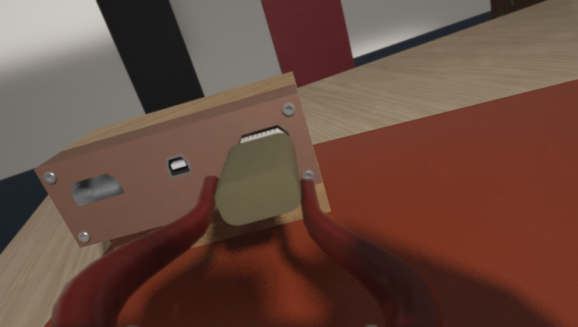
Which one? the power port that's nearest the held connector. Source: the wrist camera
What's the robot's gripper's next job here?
It's lined up and straight, so push it straight in.
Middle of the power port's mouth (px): (263, 141)
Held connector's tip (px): (263, 144)
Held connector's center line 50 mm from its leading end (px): (258, 196)
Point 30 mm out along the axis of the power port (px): (260, 167)
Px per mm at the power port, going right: 2.3
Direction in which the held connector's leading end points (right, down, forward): [-0.03, -0.37, 0.93]
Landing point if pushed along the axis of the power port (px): (263, 142)
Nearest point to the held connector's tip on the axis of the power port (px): (263, 144)
